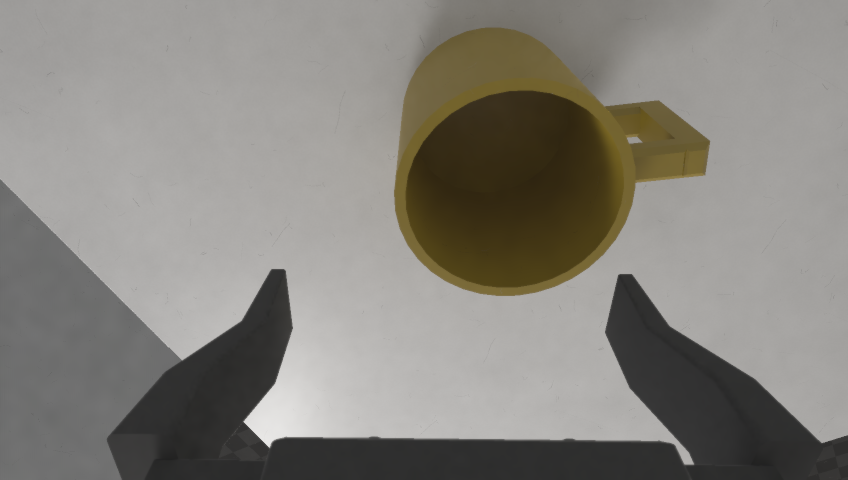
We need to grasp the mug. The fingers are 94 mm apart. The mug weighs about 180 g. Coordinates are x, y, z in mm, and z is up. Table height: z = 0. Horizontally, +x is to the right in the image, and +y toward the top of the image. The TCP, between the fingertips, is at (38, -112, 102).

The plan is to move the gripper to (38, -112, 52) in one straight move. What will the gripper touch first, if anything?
The mug

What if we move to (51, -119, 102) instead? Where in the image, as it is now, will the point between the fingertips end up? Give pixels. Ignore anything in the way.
(494, 321)

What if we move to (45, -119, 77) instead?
(469, 274)
